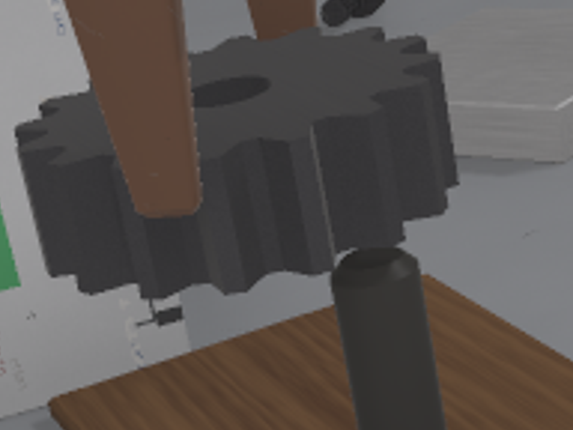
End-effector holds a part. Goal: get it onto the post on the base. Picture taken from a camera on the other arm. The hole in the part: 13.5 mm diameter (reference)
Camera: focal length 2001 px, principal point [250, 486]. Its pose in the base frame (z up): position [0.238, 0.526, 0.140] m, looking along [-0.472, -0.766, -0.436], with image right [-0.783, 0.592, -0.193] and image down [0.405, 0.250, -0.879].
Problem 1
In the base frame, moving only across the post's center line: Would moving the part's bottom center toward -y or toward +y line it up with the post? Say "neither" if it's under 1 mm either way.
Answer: +y
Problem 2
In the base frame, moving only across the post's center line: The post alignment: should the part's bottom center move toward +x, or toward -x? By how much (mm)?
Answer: -x, 14.0 mm
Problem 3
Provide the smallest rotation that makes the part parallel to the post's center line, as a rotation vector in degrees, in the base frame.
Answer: [0, 0, 0]
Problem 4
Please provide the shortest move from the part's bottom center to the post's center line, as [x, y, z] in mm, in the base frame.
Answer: [-14.0, 8.2, 0.0]
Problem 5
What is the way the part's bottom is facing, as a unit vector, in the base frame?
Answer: [0.00, -0.01, -1.00]
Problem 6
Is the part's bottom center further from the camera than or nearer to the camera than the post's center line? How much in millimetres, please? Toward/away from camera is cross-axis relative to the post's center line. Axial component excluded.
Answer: Nearer, 1.3 mm
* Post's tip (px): [371, 257]
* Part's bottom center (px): [249, 215]
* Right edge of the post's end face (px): [402, 250]
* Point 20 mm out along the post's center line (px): [348, 125]
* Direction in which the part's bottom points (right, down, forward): [0.19, 0.88, 0.44]
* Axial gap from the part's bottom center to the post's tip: 10.2 mm
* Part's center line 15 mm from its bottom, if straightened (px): [228, 115]
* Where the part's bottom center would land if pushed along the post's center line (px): [262, 281]
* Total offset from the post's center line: 16.2 mm
